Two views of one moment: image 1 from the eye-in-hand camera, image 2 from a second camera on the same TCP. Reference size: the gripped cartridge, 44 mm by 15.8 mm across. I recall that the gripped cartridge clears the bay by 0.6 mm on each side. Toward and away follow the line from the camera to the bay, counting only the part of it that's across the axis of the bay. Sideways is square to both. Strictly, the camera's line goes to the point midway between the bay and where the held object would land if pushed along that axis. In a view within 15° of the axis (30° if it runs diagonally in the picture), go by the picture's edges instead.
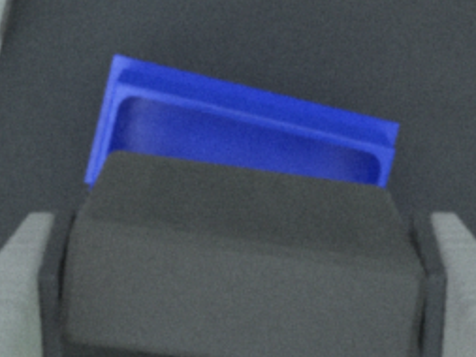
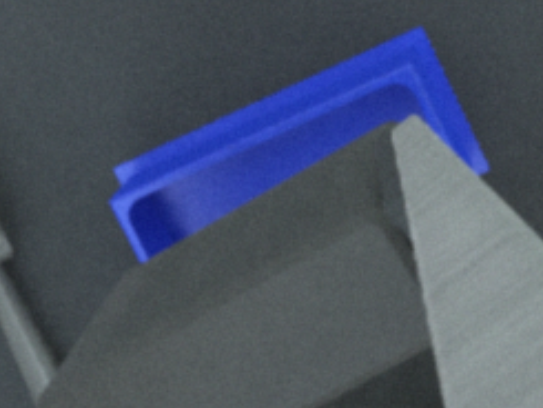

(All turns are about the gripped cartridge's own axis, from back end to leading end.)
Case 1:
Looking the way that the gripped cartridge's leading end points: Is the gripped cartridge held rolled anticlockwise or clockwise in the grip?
clockwise
